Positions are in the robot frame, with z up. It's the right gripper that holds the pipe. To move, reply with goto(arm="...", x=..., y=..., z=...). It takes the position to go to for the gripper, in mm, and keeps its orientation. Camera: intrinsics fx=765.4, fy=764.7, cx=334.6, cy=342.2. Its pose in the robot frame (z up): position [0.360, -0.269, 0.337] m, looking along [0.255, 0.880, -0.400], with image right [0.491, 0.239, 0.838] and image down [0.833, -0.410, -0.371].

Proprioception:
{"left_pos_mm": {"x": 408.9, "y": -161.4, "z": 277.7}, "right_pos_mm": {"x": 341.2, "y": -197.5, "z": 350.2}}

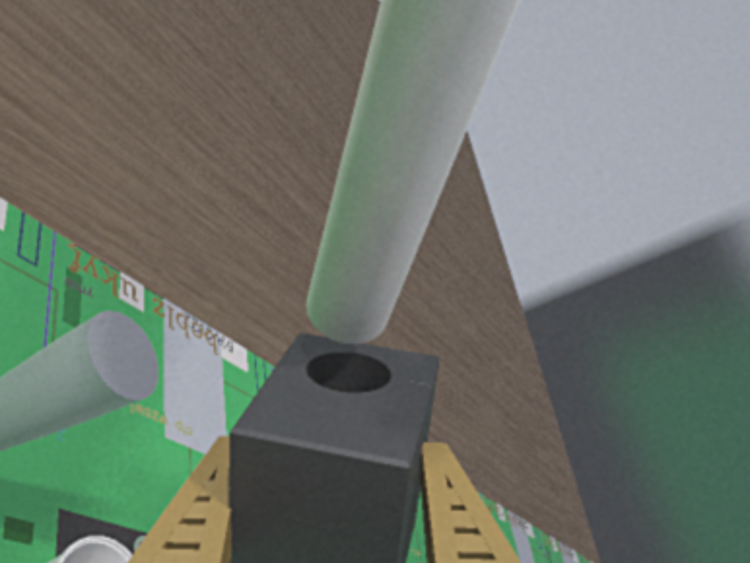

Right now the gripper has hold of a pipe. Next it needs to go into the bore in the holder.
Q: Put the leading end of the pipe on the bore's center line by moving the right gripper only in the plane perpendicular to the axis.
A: goto(arm="right", x=342.2, y=-201.4, z=351.7)
